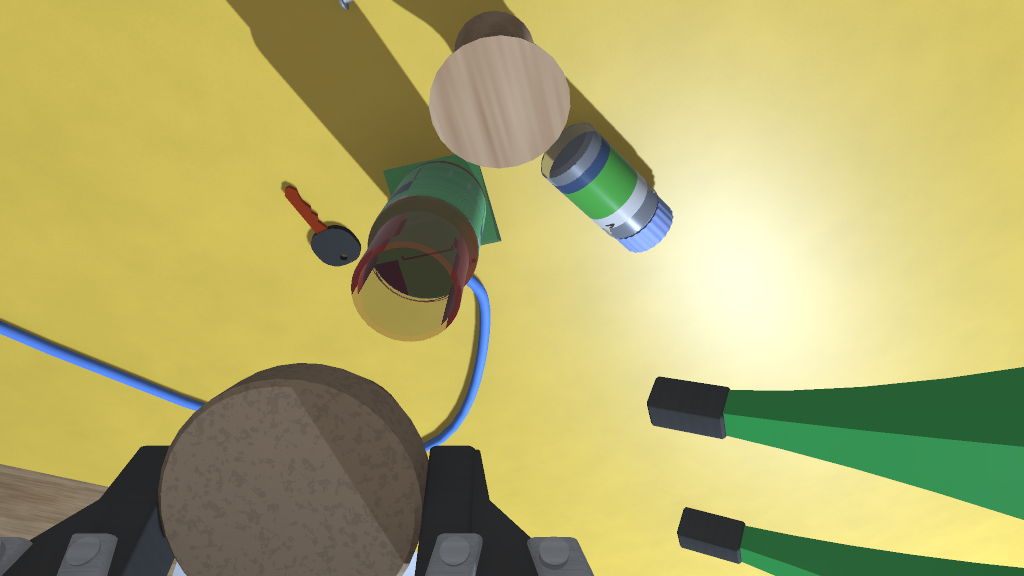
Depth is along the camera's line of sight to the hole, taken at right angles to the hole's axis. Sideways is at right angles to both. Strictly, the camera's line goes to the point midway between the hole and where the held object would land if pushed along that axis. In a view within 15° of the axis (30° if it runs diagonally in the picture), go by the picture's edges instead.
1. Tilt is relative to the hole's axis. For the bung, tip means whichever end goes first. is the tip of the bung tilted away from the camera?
yes
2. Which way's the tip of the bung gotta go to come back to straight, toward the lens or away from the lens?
Toward
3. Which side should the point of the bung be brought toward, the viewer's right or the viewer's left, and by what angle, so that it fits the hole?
The viewer's left, 7°
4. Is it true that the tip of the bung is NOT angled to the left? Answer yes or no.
yes
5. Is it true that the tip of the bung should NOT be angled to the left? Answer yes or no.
no
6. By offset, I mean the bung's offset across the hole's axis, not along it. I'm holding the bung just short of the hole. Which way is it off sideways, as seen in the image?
Left.
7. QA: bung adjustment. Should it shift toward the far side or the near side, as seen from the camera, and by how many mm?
Far side, 1 mm
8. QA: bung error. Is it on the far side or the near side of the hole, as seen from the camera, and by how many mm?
Near side, 1 mm
